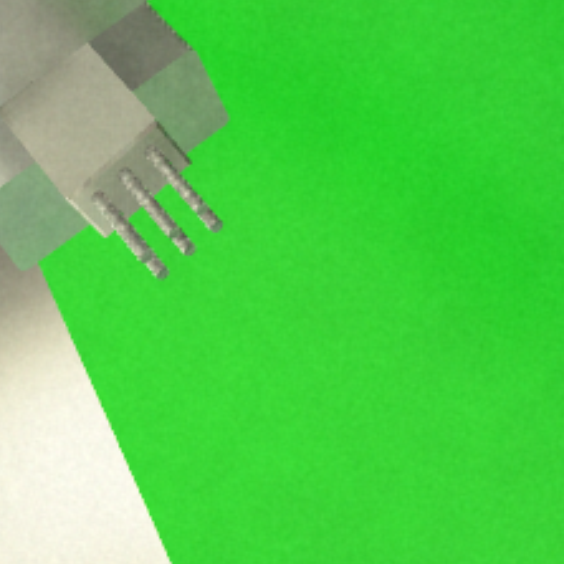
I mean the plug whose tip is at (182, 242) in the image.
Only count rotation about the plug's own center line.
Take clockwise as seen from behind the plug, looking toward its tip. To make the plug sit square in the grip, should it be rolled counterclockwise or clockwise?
counterclockwise

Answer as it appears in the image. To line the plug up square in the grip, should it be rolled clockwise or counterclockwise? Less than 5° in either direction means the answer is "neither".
clockwise
